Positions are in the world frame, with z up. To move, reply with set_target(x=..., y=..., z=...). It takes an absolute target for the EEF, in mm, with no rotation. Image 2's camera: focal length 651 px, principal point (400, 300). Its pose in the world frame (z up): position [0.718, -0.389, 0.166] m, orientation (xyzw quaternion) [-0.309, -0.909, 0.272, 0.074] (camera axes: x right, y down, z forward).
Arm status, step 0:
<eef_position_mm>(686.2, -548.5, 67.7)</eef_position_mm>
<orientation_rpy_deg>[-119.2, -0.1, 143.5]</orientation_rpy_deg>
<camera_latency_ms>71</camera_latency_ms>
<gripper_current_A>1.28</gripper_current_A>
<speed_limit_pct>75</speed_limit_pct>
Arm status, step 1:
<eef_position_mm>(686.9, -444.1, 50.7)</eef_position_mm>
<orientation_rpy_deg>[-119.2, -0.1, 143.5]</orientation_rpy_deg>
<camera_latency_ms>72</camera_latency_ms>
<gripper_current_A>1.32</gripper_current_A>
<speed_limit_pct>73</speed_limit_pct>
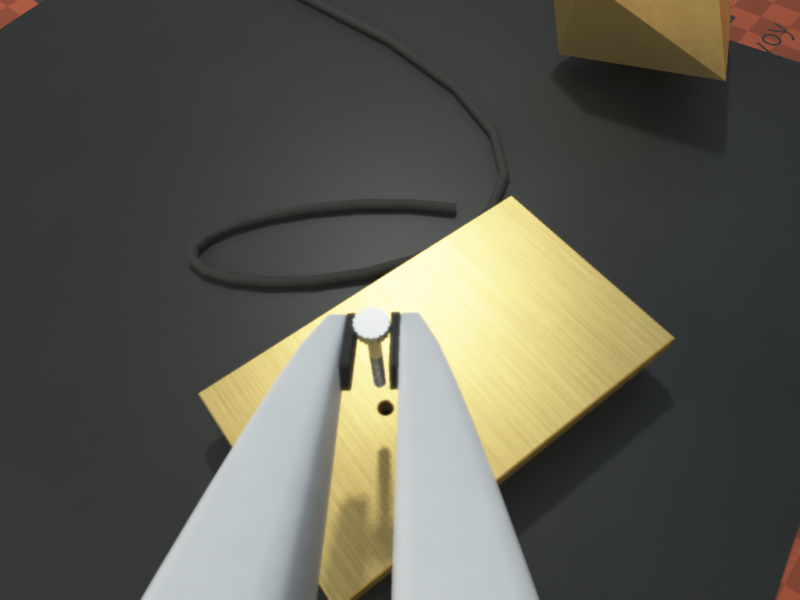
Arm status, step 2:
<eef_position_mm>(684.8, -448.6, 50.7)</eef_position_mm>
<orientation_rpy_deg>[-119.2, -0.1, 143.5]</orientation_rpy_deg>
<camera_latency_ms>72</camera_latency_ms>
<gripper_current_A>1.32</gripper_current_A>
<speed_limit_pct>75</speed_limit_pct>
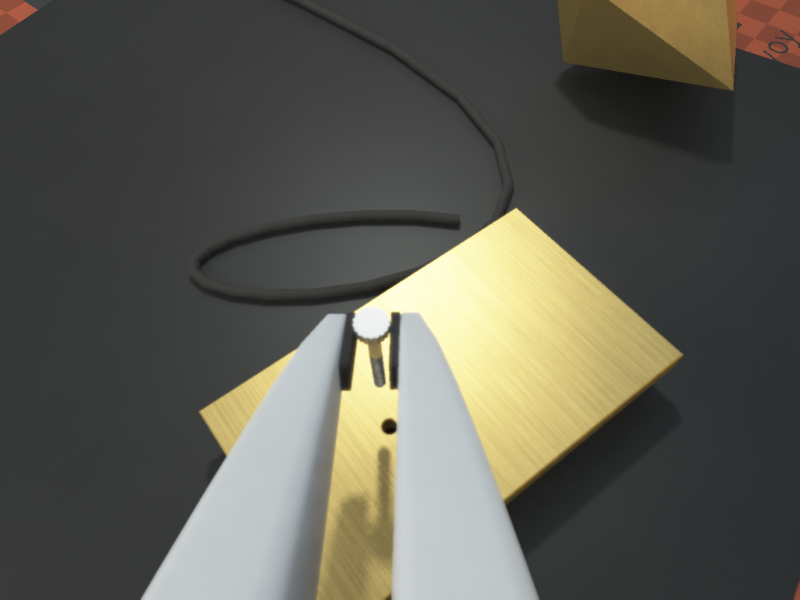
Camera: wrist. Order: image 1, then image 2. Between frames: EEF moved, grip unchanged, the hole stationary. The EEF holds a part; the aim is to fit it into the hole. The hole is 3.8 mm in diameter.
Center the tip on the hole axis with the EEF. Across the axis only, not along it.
set_target(x=686.3, y=-444.0, z=50.7)
